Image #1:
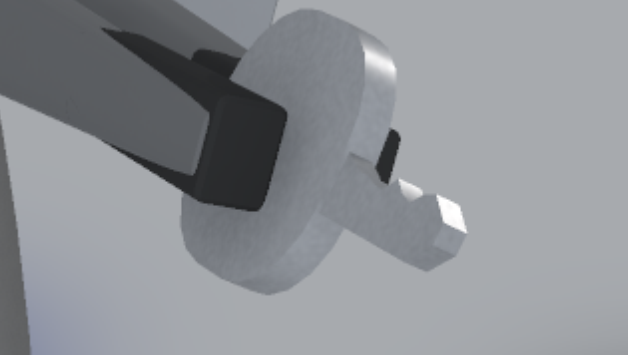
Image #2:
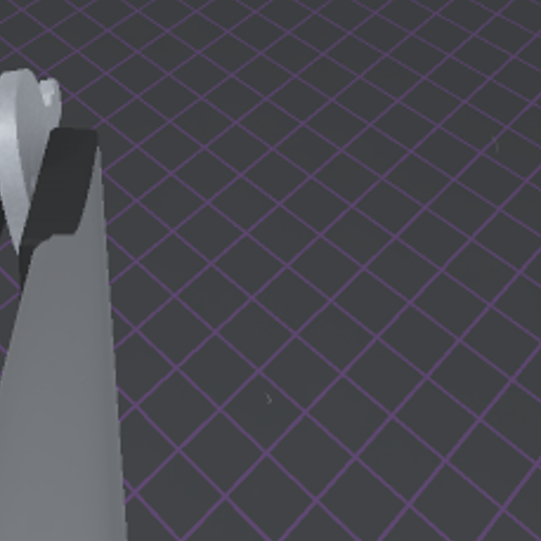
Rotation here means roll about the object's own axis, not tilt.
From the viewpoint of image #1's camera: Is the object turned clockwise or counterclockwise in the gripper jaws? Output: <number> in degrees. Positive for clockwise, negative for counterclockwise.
+12.1
